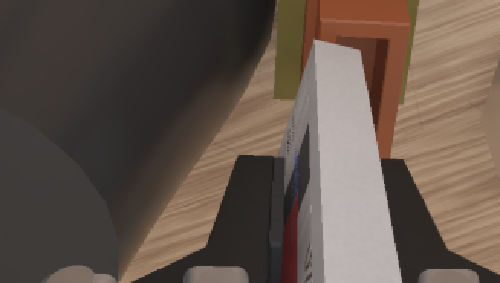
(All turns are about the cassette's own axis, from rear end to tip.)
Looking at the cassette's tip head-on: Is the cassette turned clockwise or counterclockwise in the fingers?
Counterclockwise

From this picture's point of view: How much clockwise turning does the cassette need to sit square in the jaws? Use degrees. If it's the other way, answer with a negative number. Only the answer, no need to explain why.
-12
